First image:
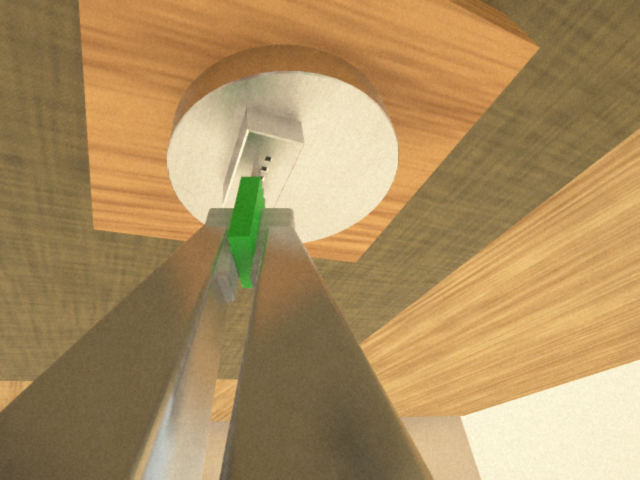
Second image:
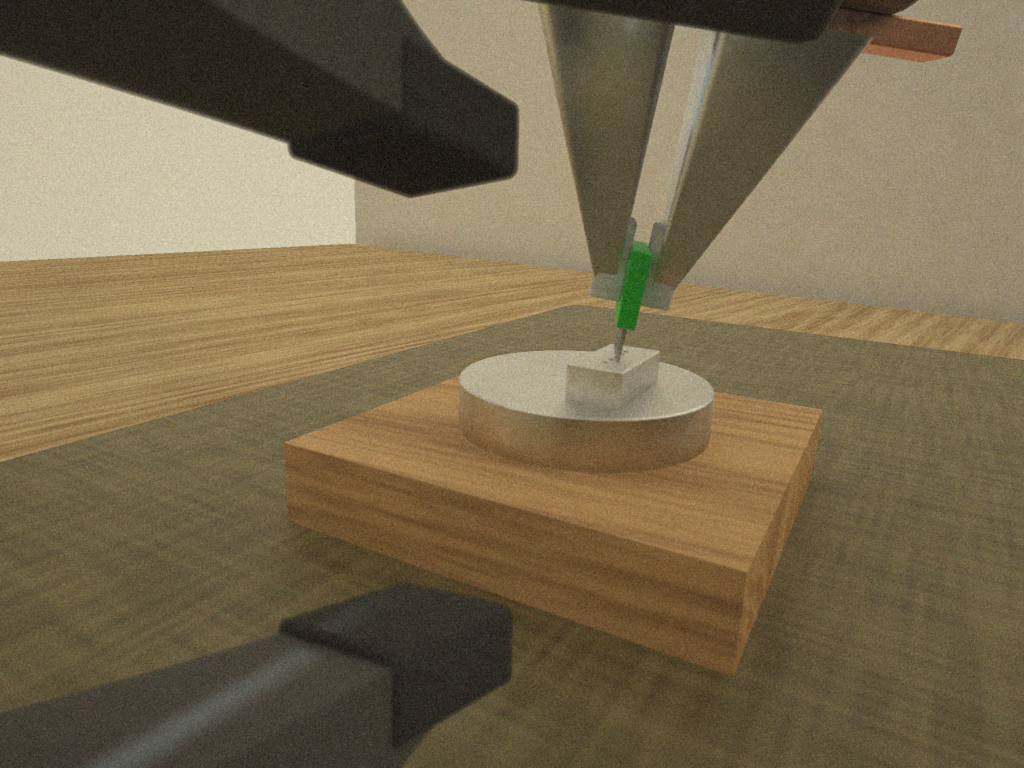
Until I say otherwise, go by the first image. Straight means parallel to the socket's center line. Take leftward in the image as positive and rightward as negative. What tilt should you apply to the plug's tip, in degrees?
8°
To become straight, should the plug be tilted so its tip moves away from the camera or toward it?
It should be tilted so its tip moves toward the camera.
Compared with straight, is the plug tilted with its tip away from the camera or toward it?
It's tilted with its tip away from the camera.
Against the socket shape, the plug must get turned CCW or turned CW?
CW
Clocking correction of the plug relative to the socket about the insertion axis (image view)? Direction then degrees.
CW 23 deg
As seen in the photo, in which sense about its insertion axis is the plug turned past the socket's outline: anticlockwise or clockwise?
anticlockwise
